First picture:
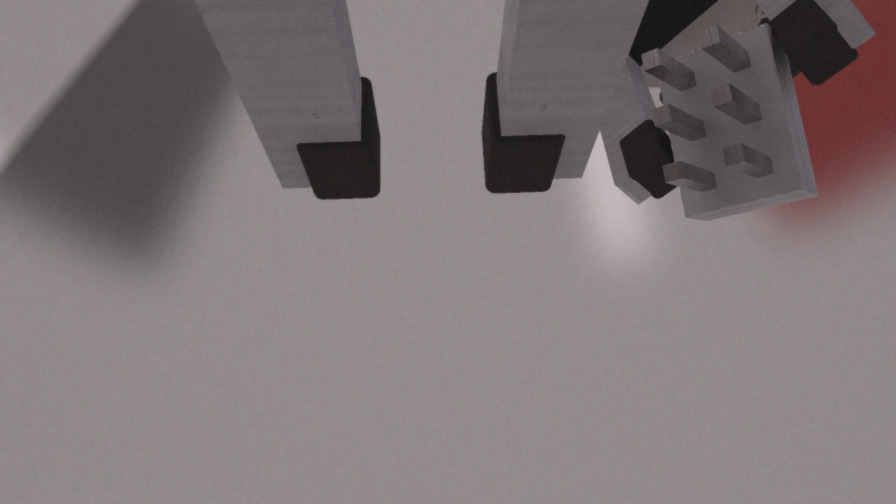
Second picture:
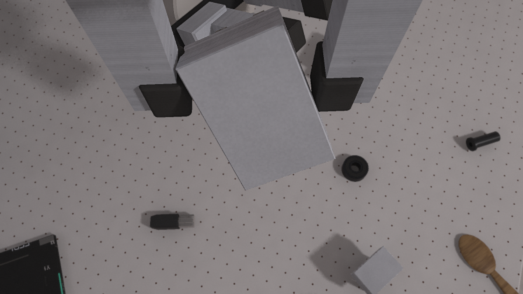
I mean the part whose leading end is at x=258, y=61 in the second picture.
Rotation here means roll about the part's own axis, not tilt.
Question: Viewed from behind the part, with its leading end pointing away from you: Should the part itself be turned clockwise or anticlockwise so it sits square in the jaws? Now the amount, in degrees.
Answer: clockwise, 22°
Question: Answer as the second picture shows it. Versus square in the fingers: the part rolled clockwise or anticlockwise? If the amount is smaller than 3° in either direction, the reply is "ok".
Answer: anticlockwise
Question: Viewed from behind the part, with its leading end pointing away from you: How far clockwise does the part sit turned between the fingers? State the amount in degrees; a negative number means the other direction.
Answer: -22
